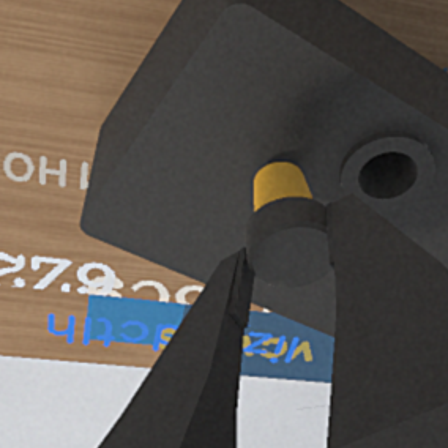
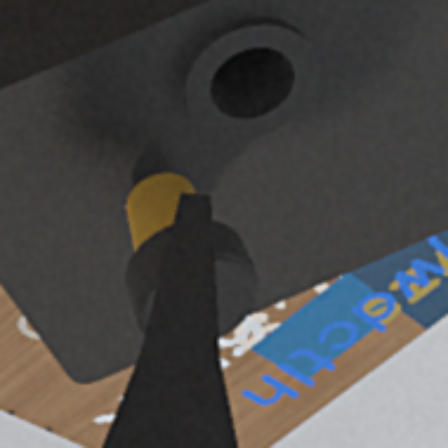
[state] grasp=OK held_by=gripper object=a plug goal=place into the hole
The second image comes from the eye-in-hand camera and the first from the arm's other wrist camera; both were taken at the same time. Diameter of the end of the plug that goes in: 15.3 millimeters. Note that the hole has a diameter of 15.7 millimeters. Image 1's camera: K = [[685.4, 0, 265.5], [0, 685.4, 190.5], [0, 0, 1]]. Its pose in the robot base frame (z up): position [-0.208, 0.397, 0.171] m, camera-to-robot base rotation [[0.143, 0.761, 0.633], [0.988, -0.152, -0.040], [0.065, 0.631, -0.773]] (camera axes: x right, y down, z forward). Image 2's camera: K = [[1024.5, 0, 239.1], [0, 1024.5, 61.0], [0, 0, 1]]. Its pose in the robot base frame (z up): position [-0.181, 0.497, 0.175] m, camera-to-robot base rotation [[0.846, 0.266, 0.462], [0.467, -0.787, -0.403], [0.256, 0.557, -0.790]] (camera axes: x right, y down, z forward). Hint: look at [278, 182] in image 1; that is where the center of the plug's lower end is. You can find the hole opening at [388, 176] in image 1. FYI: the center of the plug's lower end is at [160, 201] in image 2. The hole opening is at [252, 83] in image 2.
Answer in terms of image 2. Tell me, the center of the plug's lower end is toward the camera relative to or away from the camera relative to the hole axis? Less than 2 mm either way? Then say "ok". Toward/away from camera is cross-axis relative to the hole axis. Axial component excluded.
Away
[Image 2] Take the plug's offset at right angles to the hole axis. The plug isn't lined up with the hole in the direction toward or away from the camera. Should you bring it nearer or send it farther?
Nearer
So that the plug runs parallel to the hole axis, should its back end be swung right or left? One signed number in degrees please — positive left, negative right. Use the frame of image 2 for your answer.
3
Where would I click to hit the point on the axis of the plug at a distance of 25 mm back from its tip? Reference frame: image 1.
[293, 251]
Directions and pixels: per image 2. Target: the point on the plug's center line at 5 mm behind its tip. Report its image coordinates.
[167, 218]
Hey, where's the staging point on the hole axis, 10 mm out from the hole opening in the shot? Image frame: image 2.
[268, 117]
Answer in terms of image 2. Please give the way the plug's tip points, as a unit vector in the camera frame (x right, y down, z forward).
[-0.30, -0.52, 0.80]
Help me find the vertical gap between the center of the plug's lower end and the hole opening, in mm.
1.9 mm
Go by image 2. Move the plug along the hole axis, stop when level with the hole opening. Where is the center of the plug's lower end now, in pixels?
[158, 194]
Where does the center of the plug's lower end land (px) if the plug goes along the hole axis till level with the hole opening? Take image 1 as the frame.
[278, 177]
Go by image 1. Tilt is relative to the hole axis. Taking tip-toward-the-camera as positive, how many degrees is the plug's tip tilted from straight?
2 degrees
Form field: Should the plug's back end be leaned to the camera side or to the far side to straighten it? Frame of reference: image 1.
The back end should be leaned 2° to the camera side.
